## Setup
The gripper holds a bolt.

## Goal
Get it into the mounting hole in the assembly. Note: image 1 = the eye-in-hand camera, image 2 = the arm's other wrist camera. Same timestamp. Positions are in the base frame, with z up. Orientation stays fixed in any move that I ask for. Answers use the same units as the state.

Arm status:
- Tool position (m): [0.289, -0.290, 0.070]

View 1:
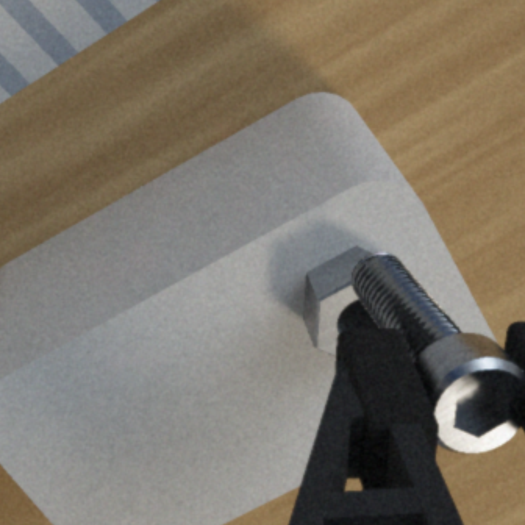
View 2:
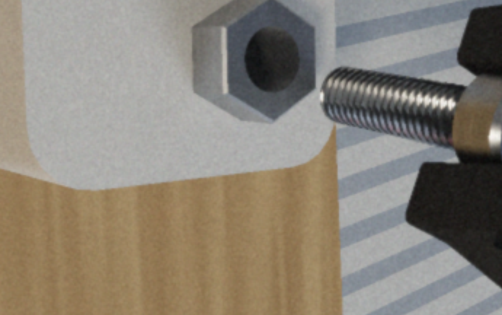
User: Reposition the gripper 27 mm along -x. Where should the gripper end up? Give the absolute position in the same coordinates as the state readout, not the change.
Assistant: [0.262, -0.290, 0.070]
